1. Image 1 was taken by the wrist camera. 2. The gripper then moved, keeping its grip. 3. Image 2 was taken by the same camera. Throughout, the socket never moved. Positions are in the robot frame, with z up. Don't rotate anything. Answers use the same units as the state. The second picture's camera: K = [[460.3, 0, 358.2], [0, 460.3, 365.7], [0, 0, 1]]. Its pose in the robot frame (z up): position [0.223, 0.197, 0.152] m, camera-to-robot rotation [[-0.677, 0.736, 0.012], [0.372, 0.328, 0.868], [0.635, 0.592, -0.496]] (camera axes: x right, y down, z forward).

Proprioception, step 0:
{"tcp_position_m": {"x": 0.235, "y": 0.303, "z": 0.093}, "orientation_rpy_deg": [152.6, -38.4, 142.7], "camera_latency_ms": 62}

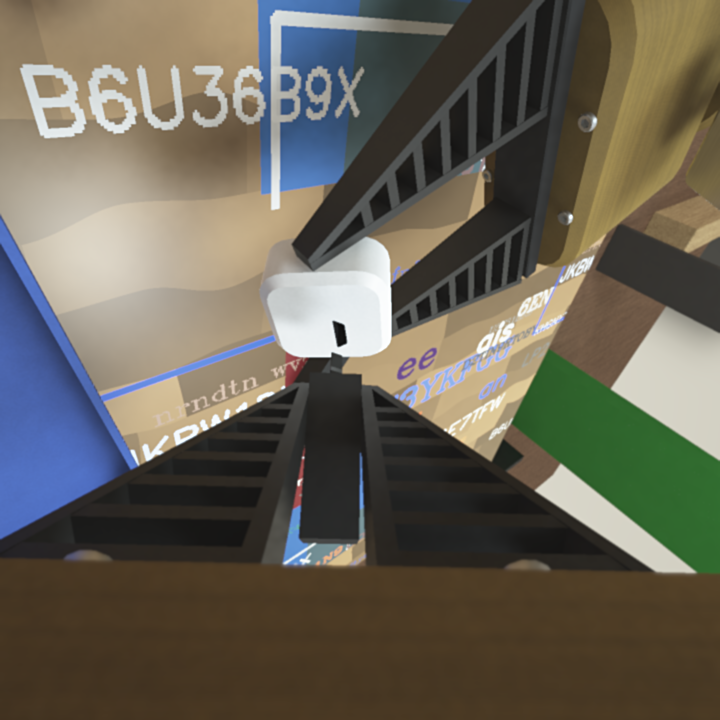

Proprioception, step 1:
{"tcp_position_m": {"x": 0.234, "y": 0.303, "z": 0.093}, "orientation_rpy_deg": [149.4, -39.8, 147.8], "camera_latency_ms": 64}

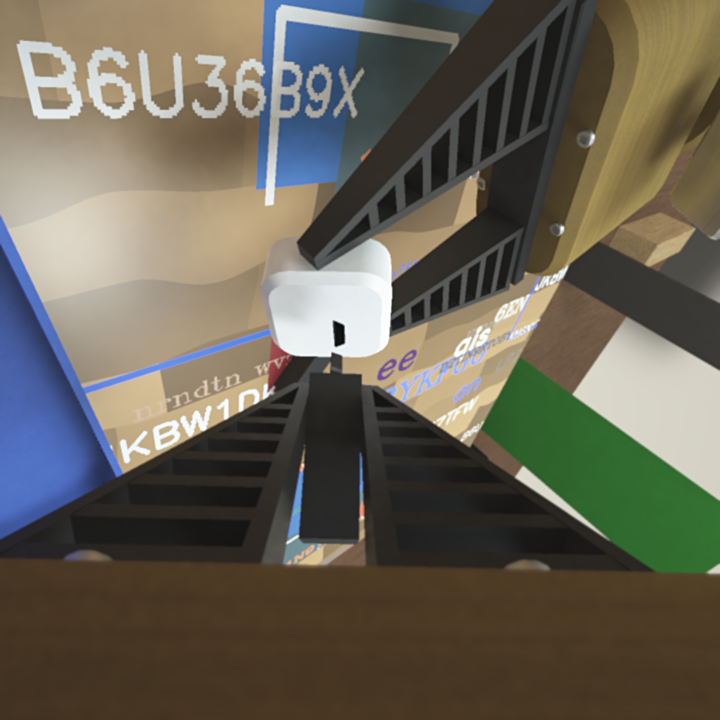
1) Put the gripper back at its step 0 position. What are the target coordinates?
{"x": 0.235, "y": 0.303, "z": 0.093}

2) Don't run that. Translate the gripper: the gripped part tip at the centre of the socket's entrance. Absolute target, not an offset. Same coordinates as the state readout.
{"x": 0.228, "y": 0.308, "z": 0.084}

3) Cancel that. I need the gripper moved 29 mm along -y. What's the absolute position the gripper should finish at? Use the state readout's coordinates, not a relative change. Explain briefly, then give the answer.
Now at {"x": 0.234, "y": 0.303, "z": 0.093}
Move by {"x": 0.000, "y": -0.029, "z": 0.000}
x: 0.234 + 0.000 = 0.234
y: 0.303 - 0.029 = 0.274
z: 0.093 + 0.000 = 0.093
So: {"x": 0.234, "y": 0.274, "z": 0.093}
